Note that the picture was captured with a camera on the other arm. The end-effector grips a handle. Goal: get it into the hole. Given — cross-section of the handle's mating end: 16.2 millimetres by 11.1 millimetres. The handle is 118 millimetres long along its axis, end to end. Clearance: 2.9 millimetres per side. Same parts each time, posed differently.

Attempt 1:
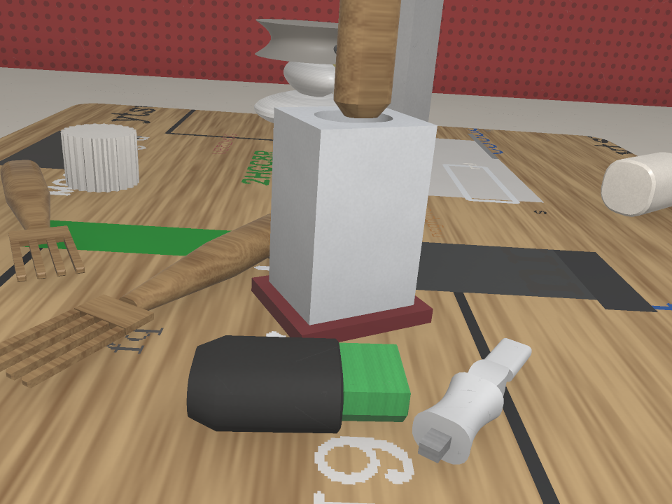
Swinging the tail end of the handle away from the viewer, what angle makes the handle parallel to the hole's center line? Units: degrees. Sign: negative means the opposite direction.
0
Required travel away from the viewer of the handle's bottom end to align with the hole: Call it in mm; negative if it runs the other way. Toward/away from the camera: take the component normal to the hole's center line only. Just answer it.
-0.2
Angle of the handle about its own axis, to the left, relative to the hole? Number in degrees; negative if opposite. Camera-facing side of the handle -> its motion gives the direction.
0
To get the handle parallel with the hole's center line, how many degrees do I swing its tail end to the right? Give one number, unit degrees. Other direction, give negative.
0
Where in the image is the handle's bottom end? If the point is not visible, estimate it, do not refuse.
(361, 115)
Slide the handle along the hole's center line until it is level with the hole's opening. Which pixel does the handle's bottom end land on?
(361, 116)

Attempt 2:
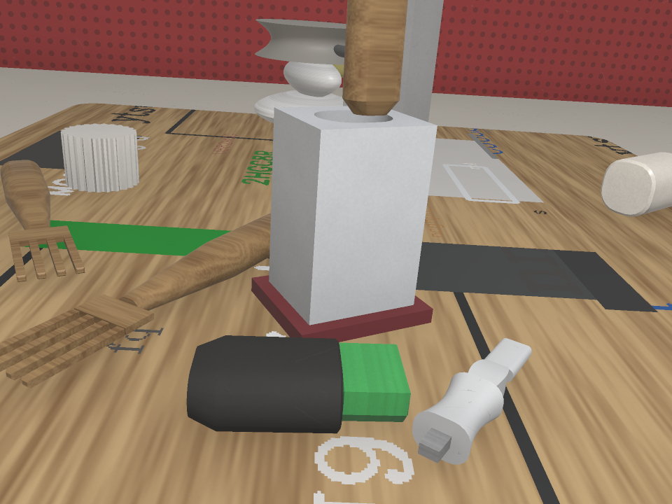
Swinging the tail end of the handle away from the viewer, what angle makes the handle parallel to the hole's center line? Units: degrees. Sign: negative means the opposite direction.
-2
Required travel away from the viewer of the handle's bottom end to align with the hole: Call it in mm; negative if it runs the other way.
-2.7
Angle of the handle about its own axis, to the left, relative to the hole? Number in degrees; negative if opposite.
2
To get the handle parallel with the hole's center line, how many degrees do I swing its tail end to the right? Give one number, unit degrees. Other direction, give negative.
1
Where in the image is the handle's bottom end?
(369, 113)
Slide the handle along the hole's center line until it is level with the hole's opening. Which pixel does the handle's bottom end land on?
(369, 115)

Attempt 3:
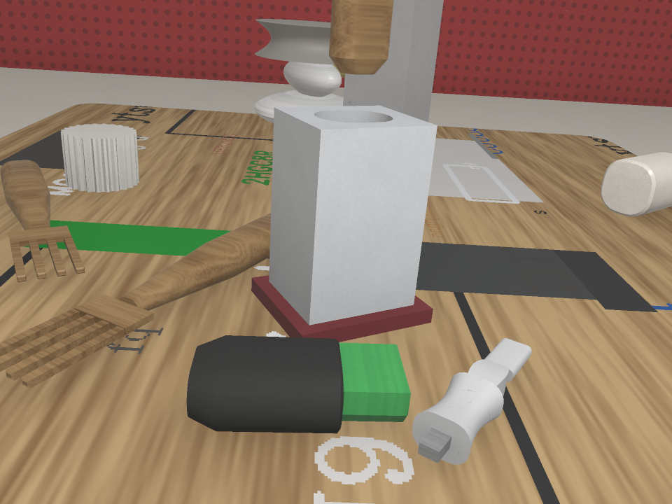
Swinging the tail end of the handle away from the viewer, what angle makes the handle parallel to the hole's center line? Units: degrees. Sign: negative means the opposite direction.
0
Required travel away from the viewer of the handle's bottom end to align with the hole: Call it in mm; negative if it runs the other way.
0.0
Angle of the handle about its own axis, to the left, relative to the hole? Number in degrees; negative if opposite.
0
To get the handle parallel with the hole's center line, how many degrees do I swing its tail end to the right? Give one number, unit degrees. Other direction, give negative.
0
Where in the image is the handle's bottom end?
(357, 72)
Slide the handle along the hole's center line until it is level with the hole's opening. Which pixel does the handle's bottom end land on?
(353, 116)

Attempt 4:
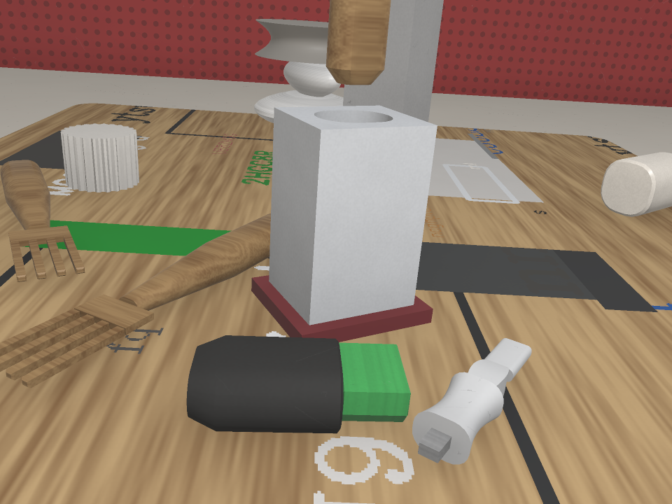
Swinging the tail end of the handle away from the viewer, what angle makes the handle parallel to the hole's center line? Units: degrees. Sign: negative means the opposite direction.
0
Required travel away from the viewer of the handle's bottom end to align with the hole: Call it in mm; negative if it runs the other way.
-1.3
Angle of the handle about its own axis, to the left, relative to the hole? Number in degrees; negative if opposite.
0
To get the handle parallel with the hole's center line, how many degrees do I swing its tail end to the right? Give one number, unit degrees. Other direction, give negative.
0
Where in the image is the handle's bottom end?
(354, 83)
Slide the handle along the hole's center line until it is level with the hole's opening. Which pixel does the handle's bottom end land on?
(351, 115)

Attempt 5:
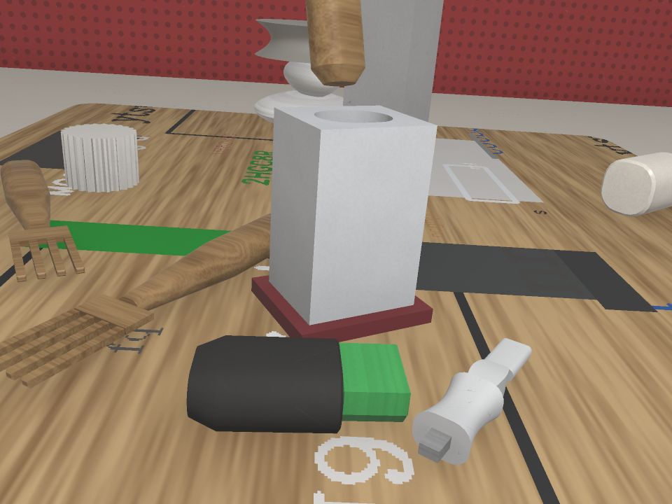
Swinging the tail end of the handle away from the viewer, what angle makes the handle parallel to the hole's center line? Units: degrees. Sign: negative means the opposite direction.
-16
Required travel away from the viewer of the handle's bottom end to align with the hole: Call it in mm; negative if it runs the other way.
-0.9
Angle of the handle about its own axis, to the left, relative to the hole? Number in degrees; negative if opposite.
-20
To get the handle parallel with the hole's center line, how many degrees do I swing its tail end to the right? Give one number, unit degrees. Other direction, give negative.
9
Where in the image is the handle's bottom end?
(339, 83)
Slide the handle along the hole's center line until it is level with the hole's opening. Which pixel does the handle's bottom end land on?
(337, 114)

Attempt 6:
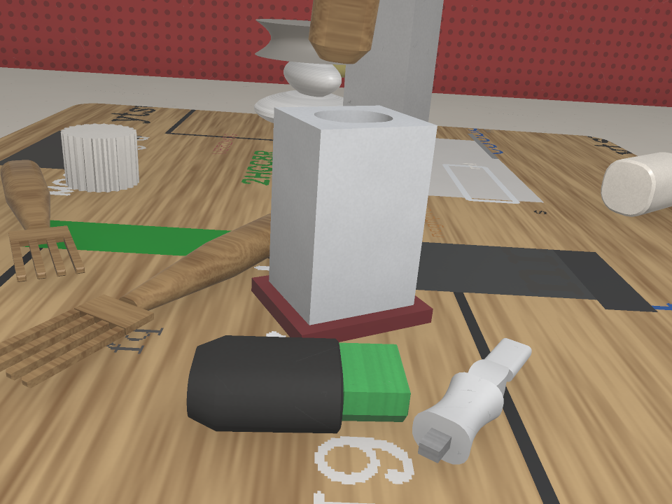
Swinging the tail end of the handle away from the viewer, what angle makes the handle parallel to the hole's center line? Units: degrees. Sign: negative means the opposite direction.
9
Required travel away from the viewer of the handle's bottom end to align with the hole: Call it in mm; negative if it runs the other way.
3.1
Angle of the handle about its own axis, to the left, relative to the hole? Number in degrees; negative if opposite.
22
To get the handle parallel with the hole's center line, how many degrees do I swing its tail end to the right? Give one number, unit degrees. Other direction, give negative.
-5
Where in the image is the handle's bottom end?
(337, 59)
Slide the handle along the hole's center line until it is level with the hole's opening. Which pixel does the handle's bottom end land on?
(333, 116)

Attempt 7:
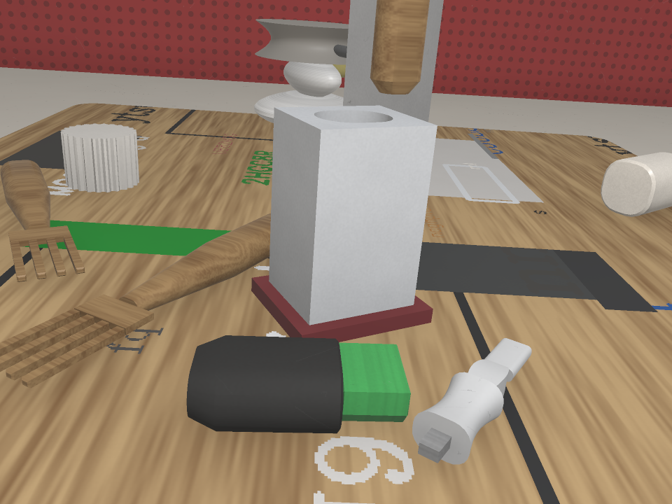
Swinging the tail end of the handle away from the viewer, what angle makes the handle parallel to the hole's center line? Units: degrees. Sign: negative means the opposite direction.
0
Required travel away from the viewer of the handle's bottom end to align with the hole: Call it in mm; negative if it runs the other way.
-27.8
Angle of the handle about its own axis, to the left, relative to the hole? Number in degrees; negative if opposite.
0
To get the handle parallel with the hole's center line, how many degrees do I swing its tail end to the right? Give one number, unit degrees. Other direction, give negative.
0
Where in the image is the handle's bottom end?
(393, 92)
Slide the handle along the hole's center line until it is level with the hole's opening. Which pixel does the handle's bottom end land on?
(392, 103)

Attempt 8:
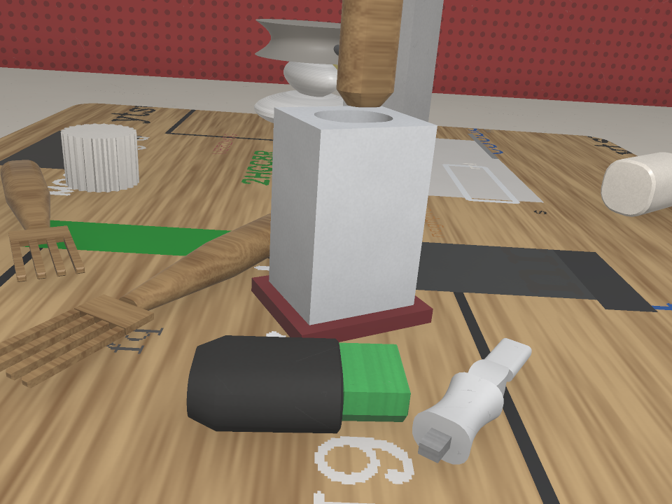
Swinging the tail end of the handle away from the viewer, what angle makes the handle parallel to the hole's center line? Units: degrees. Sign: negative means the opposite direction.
0
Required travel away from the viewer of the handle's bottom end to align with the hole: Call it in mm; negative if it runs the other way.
-1.6
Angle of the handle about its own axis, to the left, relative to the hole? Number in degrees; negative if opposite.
0
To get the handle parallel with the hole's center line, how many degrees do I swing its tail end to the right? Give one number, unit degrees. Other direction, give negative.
0
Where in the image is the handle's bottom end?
(363, 105)
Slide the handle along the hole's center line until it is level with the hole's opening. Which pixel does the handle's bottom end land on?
(362, 115)
